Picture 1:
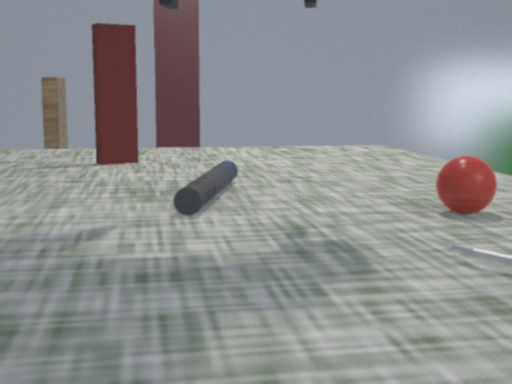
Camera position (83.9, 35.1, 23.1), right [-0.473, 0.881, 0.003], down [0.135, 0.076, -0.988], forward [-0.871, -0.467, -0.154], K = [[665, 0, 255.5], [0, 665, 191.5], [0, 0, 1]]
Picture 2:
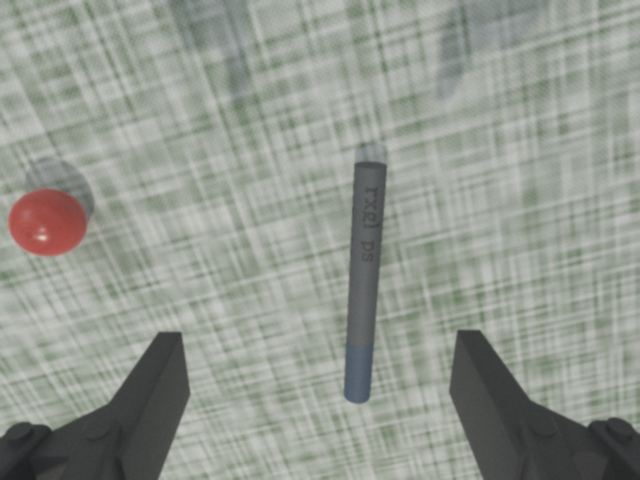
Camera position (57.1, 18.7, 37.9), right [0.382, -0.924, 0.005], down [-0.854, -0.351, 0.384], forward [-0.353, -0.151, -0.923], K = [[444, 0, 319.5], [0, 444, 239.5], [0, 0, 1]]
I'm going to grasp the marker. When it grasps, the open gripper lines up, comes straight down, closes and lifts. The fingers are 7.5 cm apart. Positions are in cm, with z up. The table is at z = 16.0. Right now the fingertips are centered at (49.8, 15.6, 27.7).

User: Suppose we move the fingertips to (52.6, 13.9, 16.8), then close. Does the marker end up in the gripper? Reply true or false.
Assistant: true

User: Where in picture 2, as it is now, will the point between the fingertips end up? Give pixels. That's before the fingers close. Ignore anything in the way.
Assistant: (373, 188)

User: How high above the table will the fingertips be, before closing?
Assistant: 0.8 cm

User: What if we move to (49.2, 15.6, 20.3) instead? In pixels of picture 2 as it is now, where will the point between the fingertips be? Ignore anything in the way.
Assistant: (314, 264)
